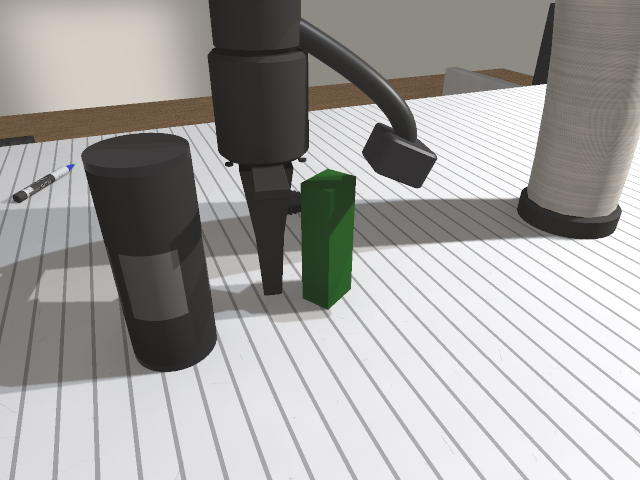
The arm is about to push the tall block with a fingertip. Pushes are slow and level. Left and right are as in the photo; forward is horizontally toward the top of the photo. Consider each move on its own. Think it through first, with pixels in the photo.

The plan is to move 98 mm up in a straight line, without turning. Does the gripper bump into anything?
Path of the gripper's tip: [272, 290] to [264, 165]
Height above the table: 8 mm to 107 mm
Nothing is in the way.
Answer: No.

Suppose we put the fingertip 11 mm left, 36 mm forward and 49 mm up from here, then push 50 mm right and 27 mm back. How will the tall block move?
Center of mass: [327, 240]
Path: [258, 209] to [325, 226]
The push is 58 mm up, and the edge of the base is 12 mm past the center of mass.
Tipping takes table friction over about 0.2, and most tables have more.
Answer: It starts to tip over.

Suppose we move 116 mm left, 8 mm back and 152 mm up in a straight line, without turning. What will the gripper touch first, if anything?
Path of the gripper's tip: [272, 290] to [51, 80]
Height above the table: 8 mm to 160 mm
Nothing is in the way.
Answer: Nothing
